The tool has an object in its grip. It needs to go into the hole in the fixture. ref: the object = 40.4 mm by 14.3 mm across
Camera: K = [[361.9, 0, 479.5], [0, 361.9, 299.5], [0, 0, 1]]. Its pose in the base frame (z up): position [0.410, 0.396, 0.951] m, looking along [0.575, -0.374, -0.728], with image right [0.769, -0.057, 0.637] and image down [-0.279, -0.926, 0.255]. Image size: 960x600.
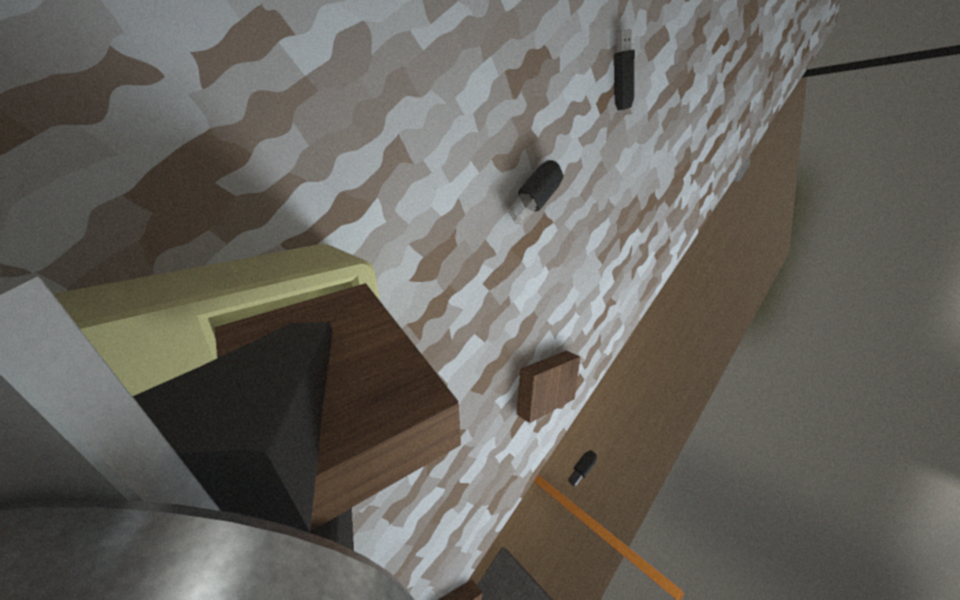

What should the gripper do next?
Swing the object's rear end 5° right and 11° up in the image, pivoting on its leading end. Twist it 4° clockwise, as seen from its rear end. Move the object 0.0051 m down in the image. Then guide it straight in.

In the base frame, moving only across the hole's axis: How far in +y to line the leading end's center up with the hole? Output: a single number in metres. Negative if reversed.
-0.0051

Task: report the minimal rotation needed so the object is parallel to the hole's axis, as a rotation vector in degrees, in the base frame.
[-11, 6, 0]

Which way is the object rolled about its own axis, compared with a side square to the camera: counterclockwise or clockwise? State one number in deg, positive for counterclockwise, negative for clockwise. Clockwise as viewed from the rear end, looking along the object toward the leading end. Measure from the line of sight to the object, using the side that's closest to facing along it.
-3

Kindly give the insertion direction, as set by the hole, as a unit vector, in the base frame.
[0.00, 0.00, -1.00]
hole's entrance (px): (295, 323)
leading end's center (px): (303, 322)
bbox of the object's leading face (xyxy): [214, 282, 373, 366]
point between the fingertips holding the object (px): (321, 353)
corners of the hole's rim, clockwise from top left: (207, 319), (353, 282), (362, 325), (226, 371)
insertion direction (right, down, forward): [-0.64, -0.25, 0.73]
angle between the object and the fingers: 31°
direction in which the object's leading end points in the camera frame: [-0.55, -0.45, 0.70]
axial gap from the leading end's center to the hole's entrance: 0.0146 m
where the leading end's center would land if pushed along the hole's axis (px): (291, 309)
